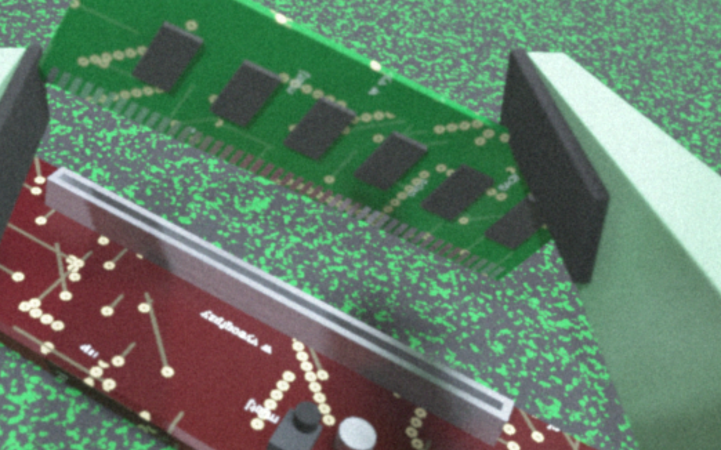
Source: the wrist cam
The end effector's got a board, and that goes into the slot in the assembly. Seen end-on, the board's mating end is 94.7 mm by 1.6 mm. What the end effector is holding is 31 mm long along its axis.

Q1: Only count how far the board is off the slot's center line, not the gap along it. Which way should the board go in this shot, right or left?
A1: It should go right.

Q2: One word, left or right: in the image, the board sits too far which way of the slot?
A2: left

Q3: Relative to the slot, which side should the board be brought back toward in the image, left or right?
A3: Right

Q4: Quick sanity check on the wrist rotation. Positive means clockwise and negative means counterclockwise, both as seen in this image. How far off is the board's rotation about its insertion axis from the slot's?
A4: -27.2°

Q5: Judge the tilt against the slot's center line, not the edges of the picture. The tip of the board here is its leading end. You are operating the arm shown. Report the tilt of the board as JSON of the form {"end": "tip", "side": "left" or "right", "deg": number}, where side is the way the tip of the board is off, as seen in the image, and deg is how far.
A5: {"end": "tip", "side": "left", "deg": 20.3}

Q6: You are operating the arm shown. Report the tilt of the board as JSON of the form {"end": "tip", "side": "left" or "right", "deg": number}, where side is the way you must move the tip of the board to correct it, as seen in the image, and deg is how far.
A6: {"end": "tip", "side": "right", "deg": 20.3}

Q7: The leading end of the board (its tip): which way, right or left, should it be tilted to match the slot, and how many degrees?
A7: Right, 20.3°

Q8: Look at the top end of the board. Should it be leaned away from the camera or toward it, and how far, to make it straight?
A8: Away from the camera, 5.8 degrees

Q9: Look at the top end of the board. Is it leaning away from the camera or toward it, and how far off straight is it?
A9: Toward the camera, 5.8 degrees

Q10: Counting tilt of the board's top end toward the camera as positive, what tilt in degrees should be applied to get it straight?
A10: -5.8°

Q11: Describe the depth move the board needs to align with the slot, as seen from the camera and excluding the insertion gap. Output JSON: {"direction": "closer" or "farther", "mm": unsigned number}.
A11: {"direction": "closer", "mm": 1.2}
